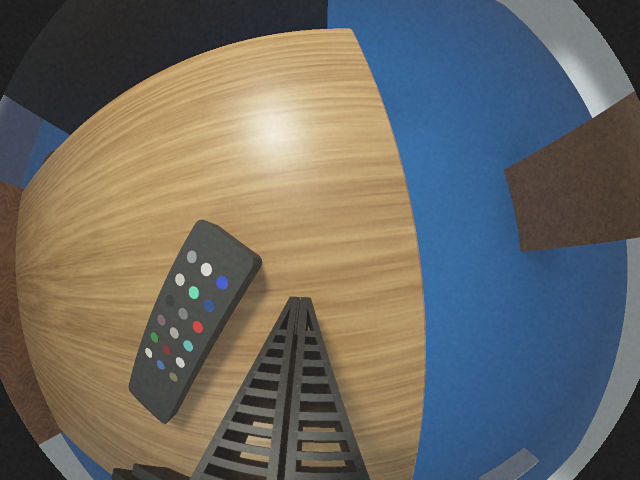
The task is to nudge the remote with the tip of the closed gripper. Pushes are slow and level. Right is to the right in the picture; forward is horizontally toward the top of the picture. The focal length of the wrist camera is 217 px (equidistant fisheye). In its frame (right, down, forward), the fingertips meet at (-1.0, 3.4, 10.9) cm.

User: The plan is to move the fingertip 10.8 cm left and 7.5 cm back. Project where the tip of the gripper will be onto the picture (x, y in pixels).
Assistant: (160, 388)

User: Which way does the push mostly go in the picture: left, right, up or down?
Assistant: left

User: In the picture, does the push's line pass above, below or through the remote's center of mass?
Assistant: Below it

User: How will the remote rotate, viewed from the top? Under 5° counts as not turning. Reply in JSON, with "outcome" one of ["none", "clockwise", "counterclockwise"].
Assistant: {"outcome": "clockwise"}

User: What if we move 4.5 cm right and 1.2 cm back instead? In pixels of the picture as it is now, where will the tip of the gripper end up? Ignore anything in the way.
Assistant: (385, 324)
